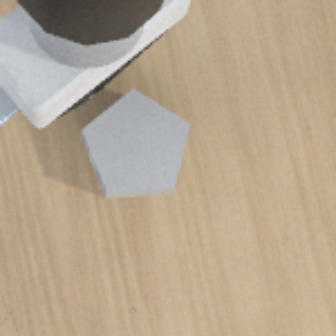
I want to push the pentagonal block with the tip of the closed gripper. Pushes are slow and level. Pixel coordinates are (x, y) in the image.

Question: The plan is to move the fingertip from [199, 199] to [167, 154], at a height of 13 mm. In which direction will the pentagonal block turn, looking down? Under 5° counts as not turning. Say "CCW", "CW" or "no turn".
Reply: CCW
